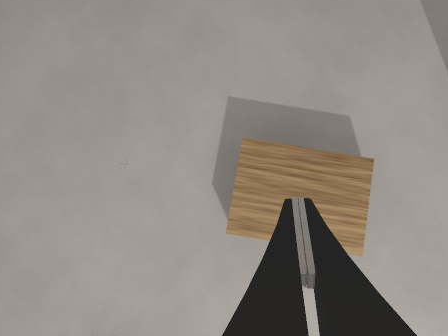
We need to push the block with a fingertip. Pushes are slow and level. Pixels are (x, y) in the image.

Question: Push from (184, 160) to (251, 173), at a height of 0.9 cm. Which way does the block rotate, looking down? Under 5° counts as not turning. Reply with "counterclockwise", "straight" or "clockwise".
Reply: straight
